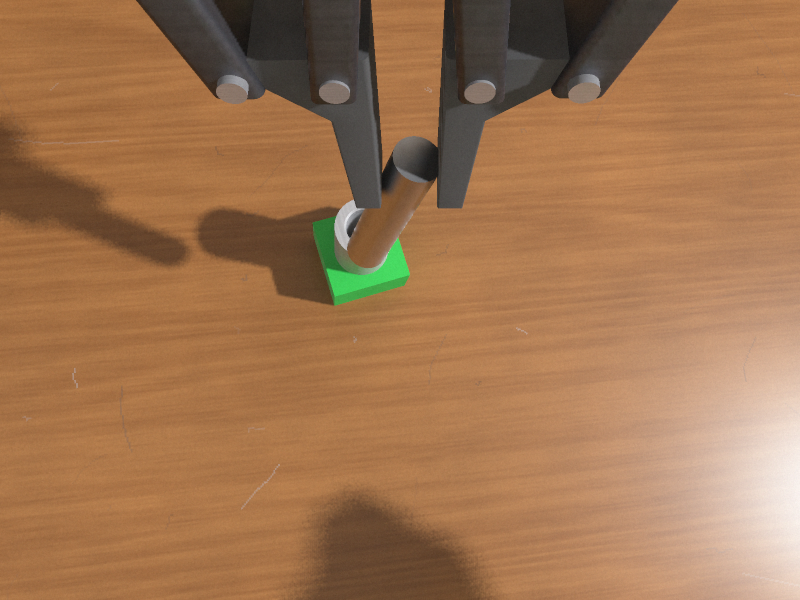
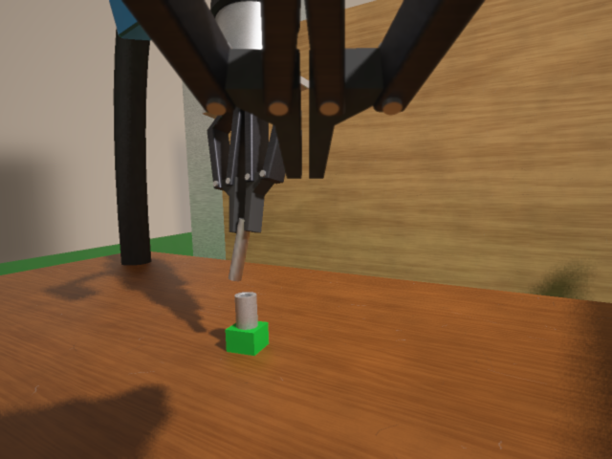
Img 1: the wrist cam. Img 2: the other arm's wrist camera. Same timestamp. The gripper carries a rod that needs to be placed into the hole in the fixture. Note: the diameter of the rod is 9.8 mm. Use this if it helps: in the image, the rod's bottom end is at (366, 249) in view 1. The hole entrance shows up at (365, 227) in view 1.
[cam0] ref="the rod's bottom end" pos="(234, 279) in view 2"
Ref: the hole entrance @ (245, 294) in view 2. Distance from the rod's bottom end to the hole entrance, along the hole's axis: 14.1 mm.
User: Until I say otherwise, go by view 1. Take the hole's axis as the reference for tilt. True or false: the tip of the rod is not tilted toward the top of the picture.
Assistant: True
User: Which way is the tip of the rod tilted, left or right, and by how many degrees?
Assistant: Left, 9 degrees
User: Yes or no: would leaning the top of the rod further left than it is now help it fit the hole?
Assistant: yes
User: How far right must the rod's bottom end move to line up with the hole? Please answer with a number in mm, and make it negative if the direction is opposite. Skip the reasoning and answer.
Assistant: 0.2
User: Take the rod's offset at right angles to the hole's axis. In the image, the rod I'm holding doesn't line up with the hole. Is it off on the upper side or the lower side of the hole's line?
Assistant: lower
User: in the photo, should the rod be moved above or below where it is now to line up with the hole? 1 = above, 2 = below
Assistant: 1
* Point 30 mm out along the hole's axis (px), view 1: (371, 191)
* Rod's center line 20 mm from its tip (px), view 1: (385, 216)
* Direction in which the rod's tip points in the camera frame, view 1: [-0.26, 0.31, 0.92]
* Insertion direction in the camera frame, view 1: [-0.10, 0.17, 0.98]
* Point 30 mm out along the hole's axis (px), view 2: (243, 256)
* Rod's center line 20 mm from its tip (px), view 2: (239, 253)
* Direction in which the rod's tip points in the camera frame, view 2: [-0.19, 0.97, 0.12]
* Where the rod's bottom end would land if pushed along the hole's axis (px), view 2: (235, 297)
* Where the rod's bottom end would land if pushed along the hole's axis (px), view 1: (363, 262)
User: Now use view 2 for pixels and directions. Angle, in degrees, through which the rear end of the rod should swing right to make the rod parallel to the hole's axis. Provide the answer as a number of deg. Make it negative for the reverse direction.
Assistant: -13
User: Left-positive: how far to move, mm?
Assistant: -7.4 mm
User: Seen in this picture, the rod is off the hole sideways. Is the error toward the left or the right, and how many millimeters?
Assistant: Toward the left, 7.4 mm
